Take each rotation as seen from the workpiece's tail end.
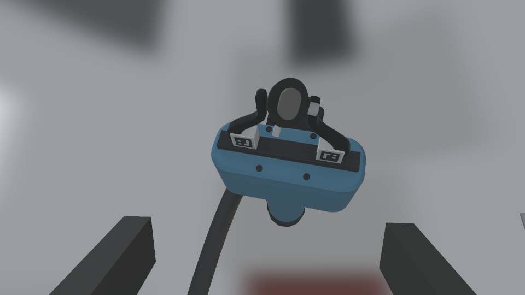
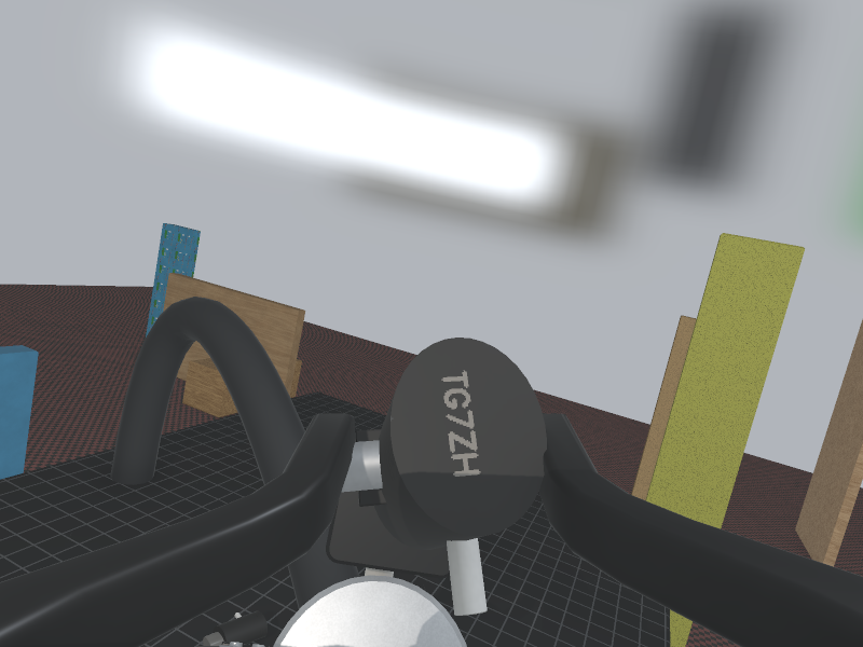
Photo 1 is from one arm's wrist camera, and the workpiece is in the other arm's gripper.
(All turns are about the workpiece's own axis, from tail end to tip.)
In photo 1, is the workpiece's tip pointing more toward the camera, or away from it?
toward
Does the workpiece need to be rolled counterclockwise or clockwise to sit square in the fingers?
clockwise
